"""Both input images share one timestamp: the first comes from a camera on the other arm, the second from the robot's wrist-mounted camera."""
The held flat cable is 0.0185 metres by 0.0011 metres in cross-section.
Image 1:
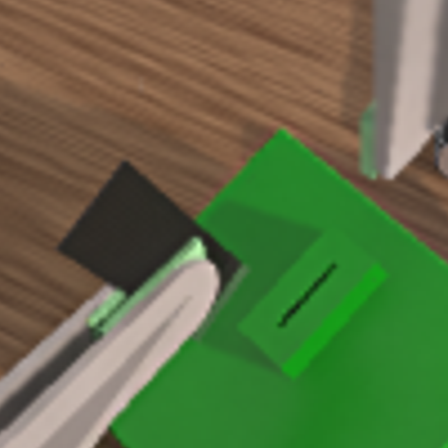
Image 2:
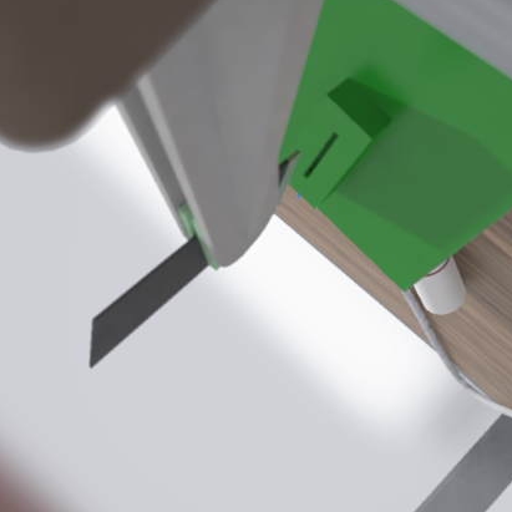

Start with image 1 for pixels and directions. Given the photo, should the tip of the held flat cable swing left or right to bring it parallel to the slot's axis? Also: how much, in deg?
0°
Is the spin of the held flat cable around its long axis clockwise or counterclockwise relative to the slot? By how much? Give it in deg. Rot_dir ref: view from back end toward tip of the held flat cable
Counterclockwise, 9°
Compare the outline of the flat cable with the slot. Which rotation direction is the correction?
Clockwise
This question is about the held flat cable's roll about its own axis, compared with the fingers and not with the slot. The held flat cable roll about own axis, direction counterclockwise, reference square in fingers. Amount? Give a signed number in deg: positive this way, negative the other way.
-3
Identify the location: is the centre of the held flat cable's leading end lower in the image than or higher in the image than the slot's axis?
Lower
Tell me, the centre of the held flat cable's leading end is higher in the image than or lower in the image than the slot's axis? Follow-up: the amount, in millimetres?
Lower, 8.9 mm
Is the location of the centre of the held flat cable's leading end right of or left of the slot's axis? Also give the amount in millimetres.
Left, 10.6 mm
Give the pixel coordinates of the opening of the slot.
[306, 294]
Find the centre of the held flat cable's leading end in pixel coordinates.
[222, 304]
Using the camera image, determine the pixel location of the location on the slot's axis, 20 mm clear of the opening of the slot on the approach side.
[278, 267]
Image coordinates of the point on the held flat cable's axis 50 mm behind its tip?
[114, 221]
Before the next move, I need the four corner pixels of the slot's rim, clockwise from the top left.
[331, 262], [336, 266], [281, 327], [276, 323]
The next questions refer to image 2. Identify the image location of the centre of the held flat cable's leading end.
[287, 179]
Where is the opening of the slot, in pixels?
[320, 156]
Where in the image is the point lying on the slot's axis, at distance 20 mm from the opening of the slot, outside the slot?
[274, 195]
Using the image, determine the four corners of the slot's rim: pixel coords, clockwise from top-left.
[334, 132], [338, 136], [307, 178], [303, 175]
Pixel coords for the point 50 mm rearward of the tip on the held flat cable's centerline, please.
[125, 316]
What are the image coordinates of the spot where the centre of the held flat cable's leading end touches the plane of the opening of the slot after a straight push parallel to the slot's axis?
[348, 127]
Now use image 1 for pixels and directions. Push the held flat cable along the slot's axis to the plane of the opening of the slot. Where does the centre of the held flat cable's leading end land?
[262, 335]
